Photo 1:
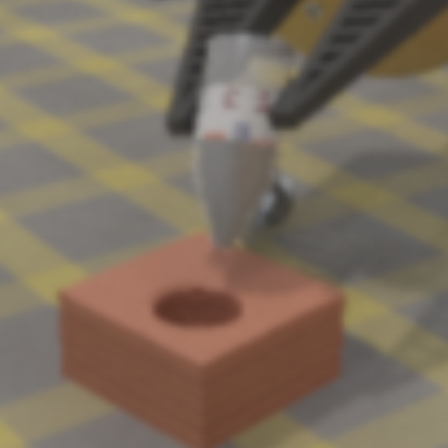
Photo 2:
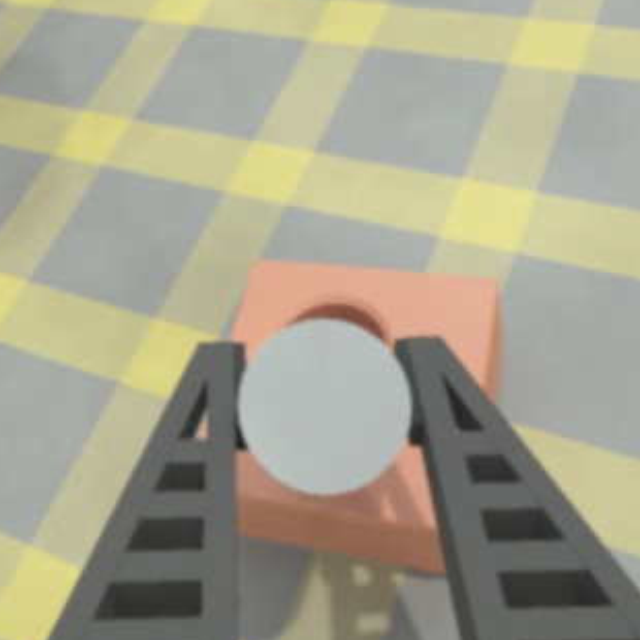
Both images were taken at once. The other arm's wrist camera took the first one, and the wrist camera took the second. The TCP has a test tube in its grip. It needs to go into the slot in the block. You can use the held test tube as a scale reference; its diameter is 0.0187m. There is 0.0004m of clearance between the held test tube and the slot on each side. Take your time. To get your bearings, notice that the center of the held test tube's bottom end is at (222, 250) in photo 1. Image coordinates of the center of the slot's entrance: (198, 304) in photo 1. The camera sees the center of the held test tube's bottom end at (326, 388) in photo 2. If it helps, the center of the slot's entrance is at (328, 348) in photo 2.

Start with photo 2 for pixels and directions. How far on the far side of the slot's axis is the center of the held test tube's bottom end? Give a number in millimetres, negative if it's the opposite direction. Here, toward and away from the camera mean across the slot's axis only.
-11.3
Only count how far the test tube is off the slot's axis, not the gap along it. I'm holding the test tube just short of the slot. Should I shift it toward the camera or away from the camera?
I should shift it away from the camera.
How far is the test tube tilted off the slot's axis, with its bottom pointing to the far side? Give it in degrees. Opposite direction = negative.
31
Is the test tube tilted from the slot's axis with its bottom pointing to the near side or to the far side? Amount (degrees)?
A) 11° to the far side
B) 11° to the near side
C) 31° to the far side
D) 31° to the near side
C
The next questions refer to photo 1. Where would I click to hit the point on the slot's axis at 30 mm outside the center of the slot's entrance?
(199, 171)
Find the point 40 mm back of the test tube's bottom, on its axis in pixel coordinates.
(249, 70)
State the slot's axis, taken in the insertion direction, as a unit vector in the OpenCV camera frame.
[-0.09, 0.90, 0.44]
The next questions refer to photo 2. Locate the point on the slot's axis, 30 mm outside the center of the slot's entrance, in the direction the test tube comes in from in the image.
(290, 247)
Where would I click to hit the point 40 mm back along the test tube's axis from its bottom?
(324, 402)
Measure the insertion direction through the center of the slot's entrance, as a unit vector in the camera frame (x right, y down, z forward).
[0.25, 0.61, 0.75]
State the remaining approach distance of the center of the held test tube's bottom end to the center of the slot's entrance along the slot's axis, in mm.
7.8 mm
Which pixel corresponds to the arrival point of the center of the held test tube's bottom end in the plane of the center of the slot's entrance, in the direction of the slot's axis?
(335, 410)
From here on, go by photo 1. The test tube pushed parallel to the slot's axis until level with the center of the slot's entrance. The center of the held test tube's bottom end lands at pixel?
(222, 282)
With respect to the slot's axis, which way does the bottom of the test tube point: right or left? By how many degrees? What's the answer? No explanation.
left, 7°
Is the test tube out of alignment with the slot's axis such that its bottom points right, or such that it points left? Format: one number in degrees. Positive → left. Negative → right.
7
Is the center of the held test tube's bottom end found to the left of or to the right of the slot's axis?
right
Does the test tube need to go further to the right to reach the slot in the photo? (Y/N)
N
